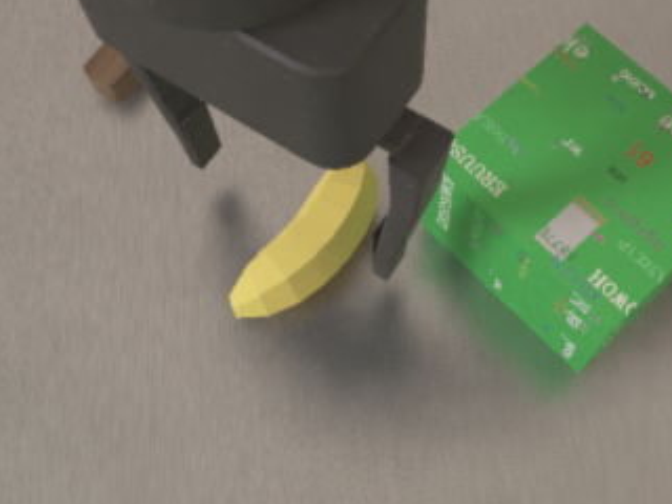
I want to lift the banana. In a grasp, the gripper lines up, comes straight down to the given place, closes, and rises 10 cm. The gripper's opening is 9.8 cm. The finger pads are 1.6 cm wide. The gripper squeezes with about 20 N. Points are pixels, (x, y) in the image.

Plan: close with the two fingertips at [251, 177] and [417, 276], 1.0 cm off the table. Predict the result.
It's held firmly, and lifts cleanly.
